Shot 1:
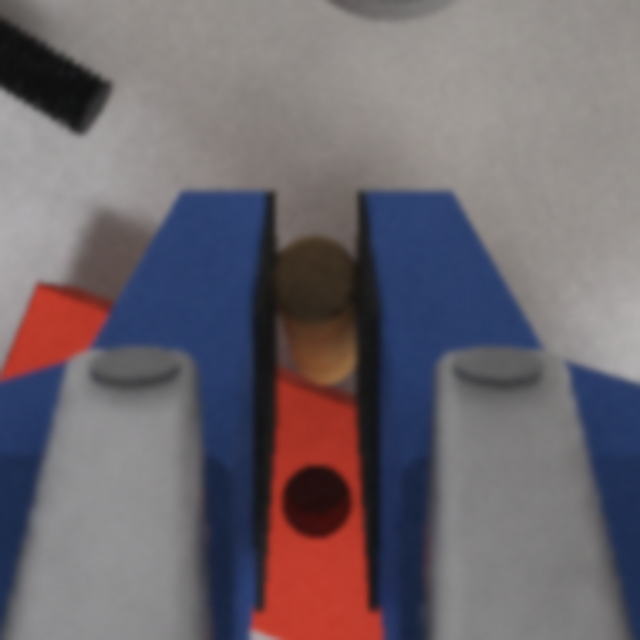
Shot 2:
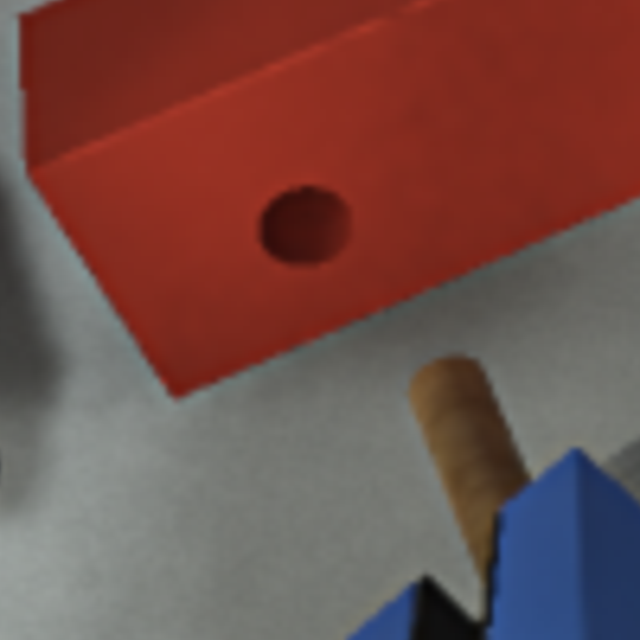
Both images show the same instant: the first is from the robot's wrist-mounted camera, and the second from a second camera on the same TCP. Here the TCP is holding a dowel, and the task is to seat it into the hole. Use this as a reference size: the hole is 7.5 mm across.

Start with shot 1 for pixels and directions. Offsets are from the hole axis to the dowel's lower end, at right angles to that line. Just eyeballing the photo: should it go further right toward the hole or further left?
It should go further left.
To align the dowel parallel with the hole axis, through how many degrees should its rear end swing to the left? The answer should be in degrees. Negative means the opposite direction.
-1
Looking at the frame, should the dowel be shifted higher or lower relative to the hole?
Lower
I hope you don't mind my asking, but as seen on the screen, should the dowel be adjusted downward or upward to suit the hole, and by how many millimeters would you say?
Downward, 15.3 mm
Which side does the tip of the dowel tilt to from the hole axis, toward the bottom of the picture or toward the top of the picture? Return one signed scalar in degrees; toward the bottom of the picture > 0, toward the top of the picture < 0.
+8
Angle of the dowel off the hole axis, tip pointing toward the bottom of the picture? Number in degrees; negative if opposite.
+8
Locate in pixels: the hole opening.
(316, 501)
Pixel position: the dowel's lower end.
(324, 351)
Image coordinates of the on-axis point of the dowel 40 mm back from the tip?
(315, 287)
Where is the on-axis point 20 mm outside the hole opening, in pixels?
(316, 528)
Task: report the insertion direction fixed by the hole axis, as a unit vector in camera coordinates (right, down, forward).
[0.00, 0.18, 0.98]
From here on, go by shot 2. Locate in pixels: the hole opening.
(306, 227)
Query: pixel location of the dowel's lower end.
(445, 382)
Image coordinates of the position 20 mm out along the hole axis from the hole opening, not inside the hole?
(337, 379)
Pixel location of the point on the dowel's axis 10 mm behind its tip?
(480, 467)
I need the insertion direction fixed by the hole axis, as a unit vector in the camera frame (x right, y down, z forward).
[-0.24, -0.56, 0.79]
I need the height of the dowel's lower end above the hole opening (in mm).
6.3 mm
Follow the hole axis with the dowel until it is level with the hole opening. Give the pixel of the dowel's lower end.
(433, 336)
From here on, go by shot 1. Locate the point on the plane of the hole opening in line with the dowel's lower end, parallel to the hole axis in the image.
(324, 350)
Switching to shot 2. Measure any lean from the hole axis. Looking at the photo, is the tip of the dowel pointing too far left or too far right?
It's pointing too far left.
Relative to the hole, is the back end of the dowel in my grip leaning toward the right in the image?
Yes
